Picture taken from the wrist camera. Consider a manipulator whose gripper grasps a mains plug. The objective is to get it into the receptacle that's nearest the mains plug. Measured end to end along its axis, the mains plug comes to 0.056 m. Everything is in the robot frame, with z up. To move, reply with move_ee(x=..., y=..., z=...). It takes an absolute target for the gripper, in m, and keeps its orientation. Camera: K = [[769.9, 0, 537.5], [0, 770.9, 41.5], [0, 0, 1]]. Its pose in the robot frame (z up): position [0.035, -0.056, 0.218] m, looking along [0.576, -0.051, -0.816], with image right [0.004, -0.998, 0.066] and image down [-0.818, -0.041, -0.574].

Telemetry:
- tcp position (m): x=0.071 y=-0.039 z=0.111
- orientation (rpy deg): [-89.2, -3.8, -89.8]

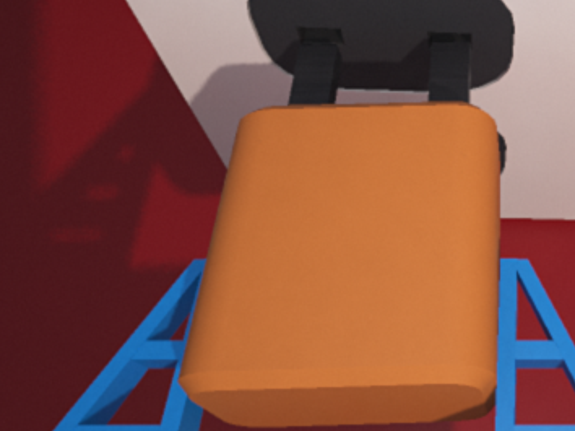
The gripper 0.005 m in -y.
move_ee(x=0.071, y=-0.044, z=0.111)

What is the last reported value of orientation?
[-89.2, -3.8, -89.8]
